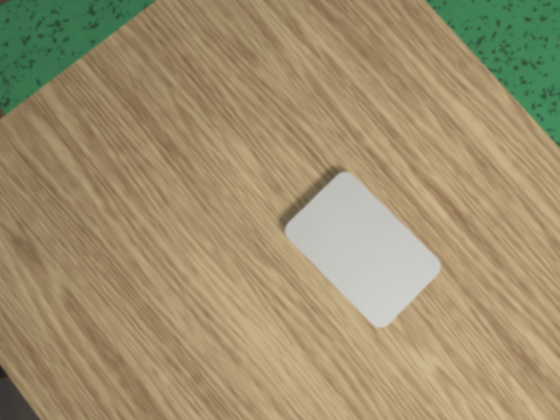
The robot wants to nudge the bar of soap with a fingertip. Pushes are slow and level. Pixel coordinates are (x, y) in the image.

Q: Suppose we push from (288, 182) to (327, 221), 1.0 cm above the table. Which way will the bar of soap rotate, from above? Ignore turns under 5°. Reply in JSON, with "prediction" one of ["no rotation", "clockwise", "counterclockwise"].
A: {"prediction": "no rotation"}
